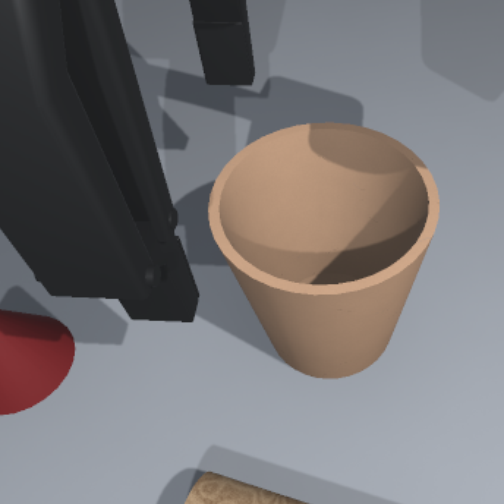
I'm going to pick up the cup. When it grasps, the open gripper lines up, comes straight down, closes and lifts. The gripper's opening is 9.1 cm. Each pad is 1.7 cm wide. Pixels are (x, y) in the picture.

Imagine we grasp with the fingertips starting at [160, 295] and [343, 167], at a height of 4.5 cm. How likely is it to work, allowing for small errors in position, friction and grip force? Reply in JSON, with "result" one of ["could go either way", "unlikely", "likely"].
{"result": "could go either way"}
